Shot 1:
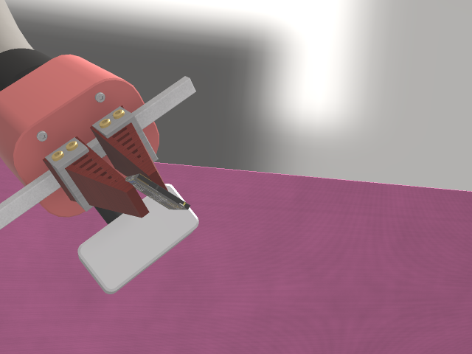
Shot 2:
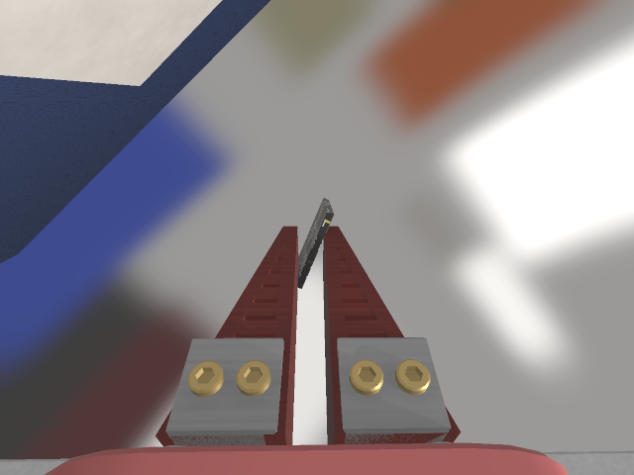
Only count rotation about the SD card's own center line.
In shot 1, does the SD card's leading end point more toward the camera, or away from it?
Toward
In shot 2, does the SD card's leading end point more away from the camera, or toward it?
Away
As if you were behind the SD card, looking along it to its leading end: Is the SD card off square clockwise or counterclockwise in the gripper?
Clockwise
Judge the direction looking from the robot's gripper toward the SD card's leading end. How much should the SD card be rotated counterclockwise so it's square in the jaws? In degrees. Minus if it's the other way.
22
